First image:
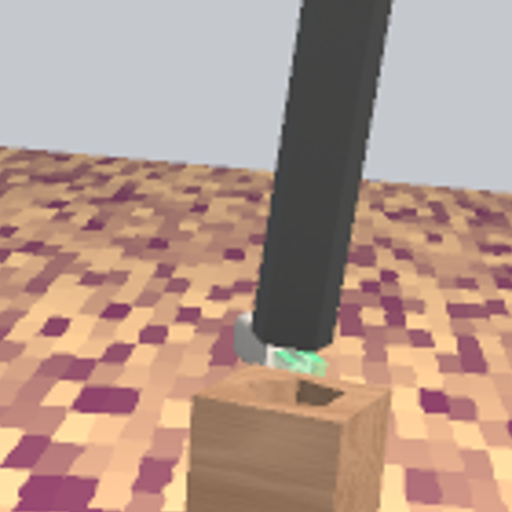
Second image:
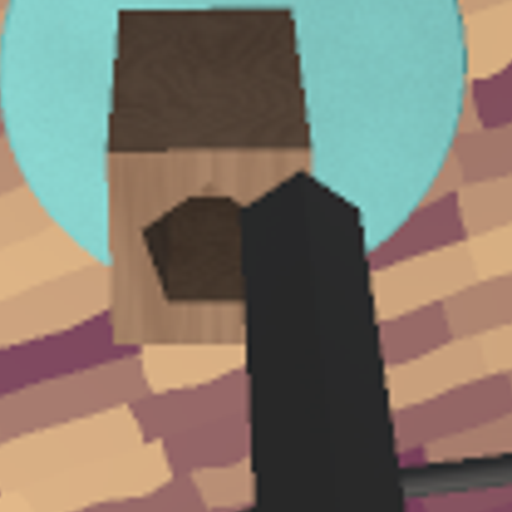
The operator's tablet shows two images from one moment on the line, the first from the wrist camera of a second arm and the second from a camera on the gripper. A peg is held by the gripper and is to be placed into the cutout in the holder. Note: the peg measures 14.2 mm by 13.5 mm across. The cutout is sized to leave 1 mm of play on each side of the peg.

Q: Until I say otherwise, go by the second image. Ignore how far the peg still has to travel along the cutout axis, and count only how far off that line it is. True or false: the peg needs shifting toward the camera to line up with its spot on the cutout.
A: False
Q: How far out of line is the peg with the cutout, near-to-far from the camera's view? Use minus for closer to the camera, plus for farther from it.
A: -4.6 mm
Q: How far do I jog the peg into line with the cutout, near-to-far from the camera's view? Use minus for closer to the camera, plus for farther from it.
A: +4.6 mm
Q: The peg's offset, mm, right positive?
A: 11.0 mm
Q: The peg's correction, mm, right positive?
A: -11.0 mm
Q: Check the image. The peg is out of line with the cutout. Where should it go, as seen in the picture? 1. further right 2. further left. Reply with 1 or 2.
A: 2
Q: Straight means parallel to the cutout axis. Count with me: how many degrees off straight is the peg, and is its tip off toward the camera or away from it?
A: 5 degrees, toward the camera.
